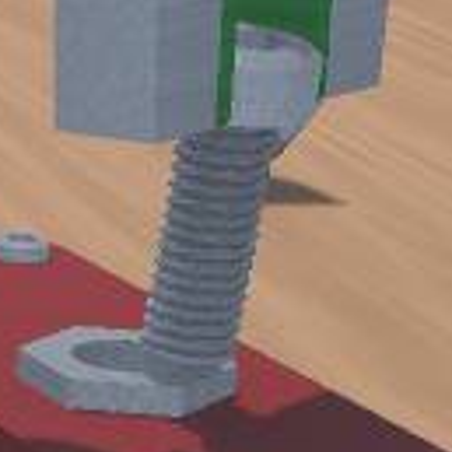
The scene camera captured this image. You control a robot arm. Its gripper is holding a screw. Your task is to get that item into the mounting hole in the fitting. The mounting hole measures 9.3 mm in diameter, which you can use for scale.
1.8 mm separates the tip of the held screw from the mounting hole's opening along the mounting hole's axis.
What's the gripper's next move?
Swing the screw's top 4° left and 3° to the far side, pivoting on its bottom. Move the screw 5 mm left and 3 mm to the far side. Then guide it straight in.

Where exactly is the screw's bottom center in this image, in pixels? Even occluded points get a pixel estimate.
(186, 350)

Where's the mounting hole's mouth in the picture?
(127, 356)

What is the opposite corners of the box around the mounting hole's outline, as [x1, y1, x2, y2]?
[71, 340, 184, 372]

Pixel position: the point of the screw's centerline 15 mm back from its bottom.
(220, 171)

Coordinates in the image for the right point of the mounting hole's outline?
(184, 360)

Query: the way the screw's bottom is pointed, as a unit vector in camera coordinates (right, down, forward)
[-0.10, 0.89, 0.44]

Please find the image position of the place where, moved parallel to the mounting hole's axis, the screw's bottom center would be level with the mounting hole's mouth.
(184, 371)
